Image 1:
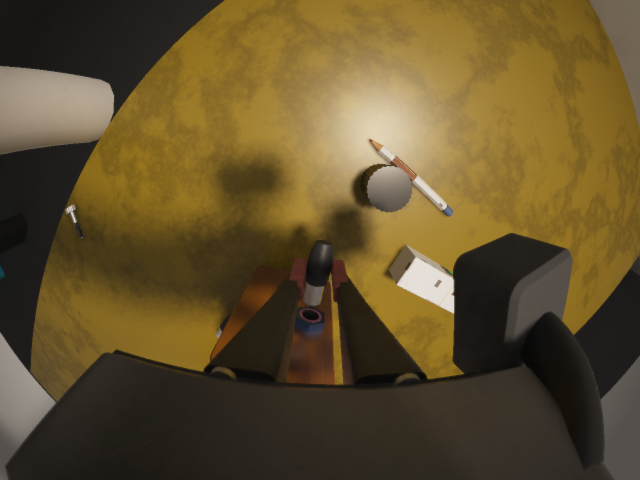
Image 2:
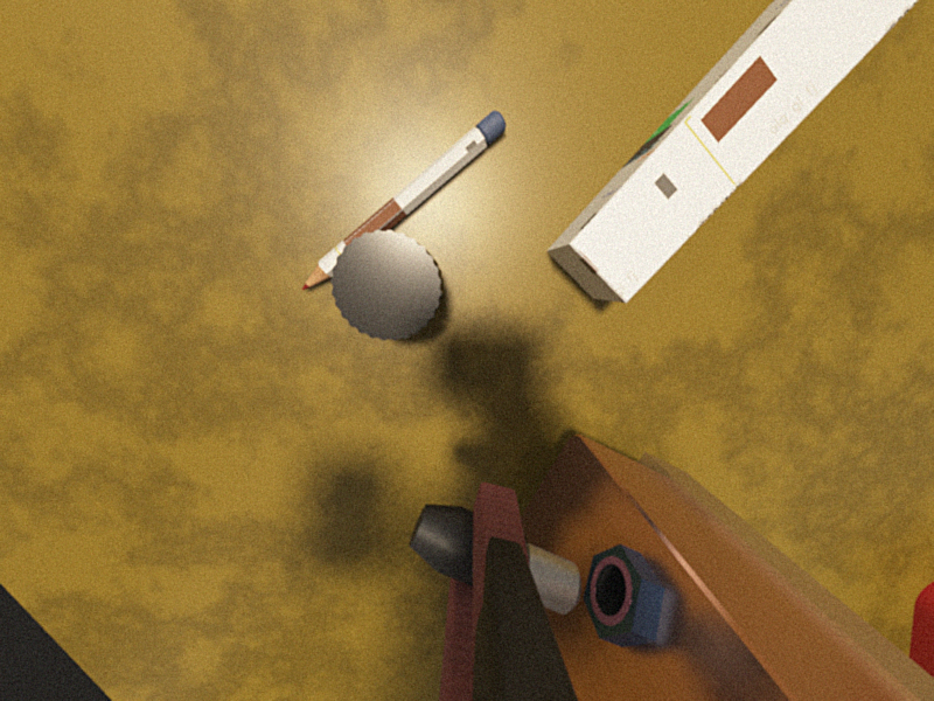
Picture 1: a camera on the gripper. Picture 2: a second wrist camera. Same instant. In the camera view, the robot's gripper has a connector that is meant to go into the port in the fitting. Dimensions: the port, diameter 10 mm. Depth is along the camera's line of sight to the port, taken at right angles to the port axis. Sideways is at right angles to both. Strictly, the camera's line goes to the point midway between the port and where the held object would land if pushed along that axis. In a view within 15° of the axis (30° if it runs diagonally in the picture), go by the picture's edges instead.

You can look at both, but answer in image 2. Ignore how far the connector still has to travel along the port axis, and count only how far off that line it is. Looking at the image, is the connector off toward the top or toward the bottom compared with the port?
It's off toward the bottom of the image.
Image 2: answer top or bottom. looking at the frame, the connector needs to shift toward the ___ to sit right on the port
top
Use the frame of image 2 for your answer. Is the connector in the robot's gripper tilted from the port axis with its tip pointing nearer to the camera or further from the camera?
nearer
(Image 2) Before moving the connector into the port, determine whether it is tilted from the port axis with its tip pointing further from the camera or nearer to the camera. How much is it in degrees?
nearer, 4.9 degrees
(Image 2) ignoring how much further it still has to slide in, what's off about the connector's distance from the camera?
it's too close
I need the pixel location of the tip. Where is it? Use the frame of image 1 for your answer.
(311, 303)
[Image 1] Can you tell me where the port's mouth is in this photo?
(310, 315)
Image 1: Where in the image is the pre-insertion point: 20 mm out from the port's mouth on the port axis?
(318, 286)
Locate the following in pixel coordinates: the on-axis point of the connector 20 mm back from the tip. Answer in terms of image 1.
(318, 270)
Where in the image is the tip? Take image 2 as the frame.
(572, 589)
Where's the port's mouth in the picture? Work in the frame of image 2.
(610, 589)
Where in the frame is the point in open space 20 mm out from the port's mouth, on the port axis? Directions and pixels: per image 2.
(532, 557)
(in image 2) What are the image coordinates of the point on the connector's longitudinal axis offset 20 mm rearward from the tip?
(486, 553)
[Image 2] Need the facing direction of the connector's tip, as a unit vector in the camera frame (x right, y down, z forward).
[0.90, 0.42, 0.08]
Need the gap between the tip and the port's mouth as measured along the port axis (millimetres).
10 mm
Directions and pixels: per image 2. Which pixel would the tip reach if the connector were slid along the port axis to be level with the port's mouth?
(610, 604)
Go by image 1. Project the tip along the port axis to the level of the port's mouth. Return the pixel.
(307, 316)
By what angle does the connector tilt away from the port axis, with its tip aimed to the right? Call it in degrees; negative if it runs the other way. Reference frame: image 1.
2.9
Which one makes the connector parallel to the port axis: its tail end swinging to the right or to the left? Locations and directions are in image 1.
right
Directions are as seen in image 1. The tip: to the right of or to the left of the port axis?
left
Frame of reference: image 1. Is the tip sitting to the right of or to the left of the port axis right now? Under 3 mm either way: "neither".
neither
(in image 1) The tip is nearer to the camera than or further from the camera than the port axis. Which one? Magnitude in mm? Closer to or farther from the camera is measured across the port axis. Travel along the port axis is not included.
nearer, 2 mm
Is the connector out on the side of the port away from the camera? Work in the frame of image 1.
No
